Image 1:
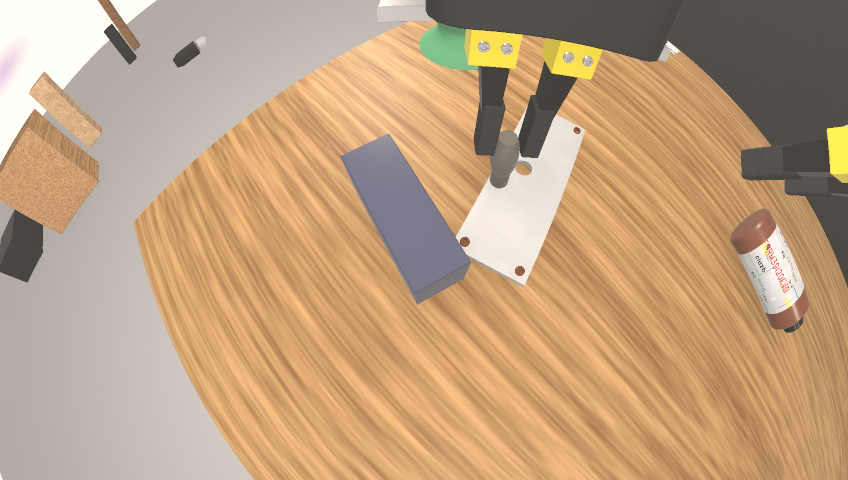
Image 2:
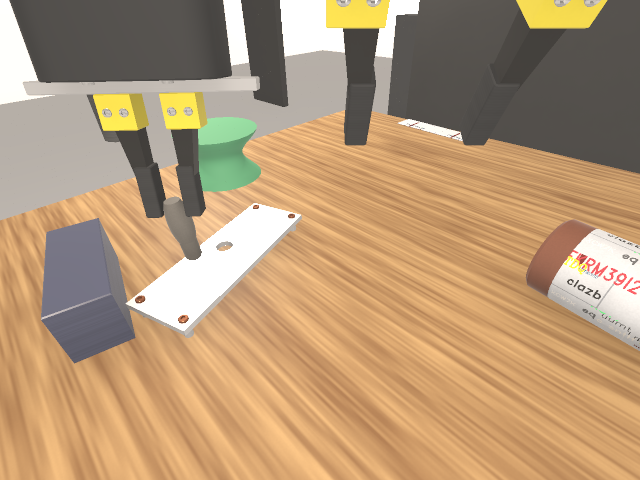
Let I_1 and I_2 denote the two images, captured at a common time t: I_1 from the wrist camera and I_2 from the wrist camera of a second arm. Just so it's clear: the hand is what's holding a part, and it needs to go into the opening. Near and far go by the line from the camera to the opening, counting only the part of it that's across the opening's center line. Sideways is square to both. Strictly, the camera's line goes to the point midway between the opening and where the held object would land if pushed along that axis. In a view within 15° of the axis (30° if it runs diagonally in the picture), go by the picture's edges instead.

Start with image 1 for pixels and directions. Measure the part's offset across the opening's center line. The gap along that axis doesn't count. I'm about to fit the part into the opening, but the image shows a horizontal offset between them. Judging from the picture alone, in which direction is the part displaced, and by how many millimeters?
Left, 10 mm.
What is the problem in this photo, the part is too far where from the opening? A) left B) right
A
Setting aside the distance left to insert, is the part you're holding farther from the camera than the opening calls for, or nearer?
Nearer
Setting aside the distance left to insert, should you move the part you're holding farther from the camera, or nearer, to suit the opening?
Farther
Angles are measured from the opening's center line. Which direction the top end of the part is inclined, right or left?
It is inclined to the left.
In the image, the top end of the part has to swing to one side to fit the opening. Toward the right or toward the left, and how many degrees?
Toward the right, 3.8°
